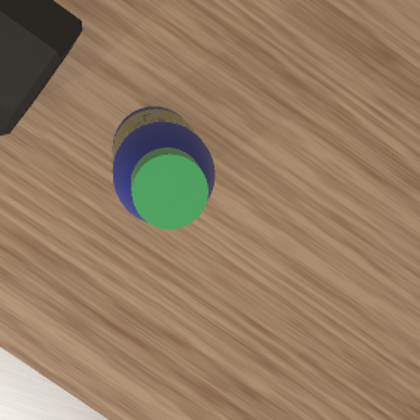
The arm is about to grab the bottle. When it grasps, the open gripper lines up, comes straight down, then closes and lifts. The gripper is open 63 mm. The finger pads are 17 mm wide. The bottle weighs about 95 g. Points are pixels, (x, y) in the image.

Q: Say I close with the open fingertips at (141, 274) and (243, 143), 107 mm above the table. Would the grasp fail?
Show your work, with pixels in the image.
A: Way in: clear.
The fingers overlap it by 8 mm from their tips.
Width at the pads: 26 mm
Once gripped, the pads press on it about 15° from head-on.
Weight: about 95 g
Center of mass: (159, 163), 9 mm horizontally from the middle of where it's gripped
The pads can hold that.
Answer: No
